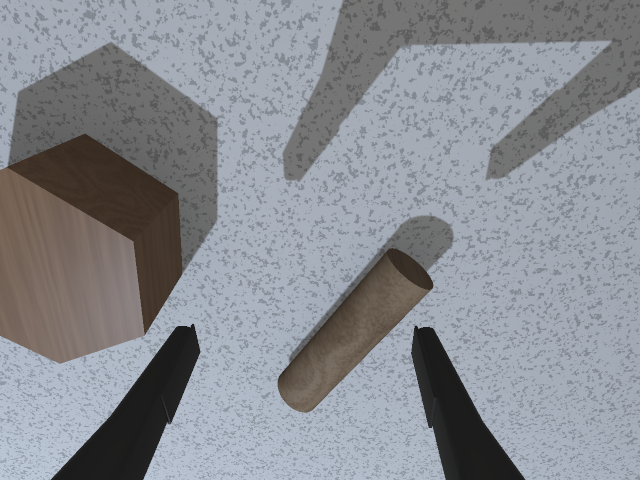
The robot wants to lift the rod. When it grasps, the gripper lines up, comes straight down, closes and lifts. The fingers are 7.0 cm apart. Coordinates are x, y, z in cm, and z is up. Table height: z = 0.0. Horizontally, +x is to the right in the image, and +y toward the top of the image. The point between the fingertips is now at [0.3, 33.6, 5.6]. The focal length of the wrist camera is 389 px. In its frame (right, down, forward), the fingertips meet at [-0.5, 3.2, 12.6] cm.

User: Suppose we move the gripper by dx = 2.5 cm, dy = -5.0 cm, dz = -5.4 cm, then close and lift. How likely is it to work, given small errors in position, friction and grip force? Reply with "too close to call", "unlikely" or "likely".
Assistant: likely
